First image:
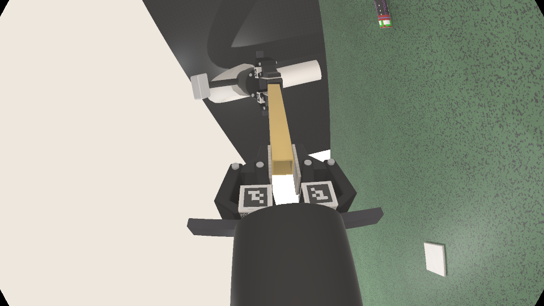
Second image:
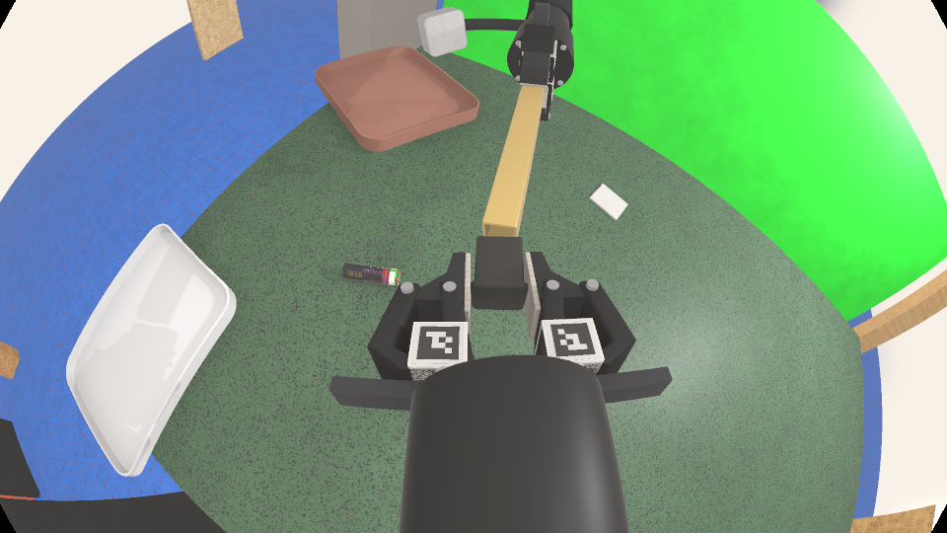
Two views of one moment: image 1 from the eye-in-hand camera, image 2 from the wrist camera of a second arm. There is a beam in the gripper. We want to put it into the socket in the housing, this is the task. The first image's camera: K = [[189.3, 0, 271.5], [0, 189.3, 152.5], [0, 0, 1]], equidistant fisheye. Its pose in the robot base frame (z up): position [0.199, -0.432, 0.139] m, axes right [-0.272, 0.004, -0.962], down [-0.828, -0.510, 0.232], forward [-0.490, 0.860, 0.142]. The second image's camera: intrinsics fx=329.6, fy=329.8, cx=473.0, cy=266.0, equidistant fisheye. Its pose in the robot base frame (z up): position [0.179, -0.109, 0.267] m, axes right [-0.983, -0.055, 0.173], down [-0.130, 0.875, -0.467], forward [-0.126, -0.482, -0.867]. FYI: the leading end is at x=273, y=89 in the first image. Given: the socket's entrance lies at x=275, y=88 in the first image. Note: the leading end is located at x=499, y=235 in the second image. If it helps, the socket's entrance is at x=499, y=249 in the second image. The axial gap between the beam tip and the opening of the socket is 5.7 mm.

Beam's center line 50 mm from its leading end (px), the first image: x=275, y=107
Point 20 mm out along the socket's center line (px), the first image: x=276, y=91
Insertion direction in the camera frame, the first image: [-0.02, -0.50, 0.86]
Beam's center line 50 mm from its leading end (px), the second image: x=517, y=161
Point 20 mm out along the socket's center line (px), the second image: x=499, y=213
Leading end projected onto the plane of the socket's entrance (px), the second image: x=499, y=245
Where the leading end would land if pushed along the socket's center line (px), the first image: x=273, y=88
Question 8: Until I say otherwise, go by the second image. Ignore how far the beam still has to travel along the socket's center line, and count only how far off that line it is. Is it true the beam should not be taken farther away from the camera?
No
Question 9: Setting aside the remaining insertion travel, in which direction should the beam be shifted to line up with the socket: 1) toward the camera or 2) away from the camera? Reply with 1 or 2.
2
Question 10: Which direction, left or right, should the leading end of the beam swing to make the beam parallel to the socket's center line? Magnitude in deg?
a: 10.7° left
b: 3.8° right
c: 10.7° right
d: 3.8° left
c
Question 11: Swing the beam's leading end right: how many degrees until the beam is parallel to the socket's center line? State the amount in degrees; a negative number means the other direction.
+10.7
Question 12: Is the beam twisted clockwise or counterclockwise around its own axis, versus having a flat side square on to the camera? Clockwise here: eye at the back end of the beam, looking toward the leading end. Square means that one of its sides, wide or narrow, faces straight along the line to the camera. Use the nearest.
Clockwise
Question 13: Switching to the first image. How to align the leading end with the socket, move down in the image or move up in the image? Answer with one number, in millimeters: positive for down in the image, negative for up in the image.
-0.2
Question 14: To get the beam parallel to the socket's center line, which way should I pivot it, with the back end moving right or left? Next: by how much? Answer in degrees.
Left, 1.0°
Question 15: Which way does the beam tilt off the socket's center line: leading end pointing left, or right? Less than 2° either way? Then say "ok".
ok
